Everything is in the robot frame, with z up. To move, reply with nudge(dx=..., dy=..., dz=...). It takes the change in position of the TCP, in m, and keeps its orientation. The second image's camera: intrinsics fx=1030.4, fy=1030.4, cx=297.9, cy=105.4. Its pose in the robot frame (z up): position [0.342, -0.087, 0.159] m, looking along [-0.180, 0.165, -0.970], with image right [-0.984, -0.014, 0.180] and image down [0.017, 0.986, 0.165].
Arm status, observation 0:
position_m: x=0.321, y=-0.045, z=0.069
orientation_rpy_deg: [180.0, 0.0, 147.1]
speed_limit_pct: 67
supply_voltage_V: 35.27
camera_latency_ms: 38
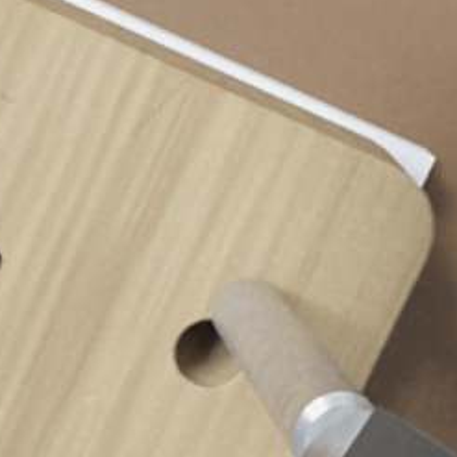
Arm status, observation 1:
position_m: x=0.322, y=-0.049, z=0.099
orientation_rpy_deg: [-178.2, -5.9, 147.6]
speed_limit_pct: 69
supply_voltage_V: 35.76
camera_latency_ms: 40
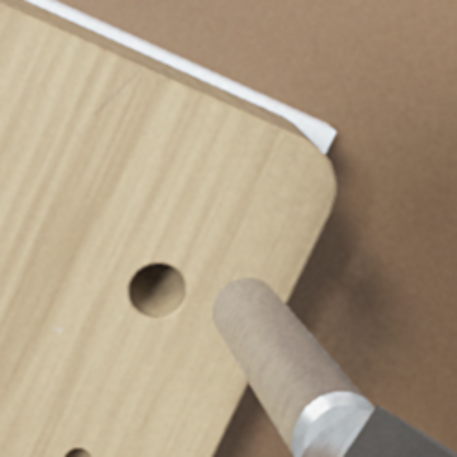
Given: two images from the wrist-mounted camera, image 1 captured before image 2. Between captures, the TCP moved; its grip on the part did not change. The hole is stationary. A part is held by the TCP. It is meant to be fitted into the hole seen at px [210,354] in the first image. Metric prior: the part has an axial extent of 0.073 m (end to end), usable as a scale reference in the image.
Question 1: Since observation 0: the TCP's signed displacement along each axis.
x=0.001, y=-0.004, z=0.030
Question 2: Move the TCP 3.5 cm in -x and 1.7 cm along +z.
nudge(dx=-0.035, dy=0.000, dz=0.017)
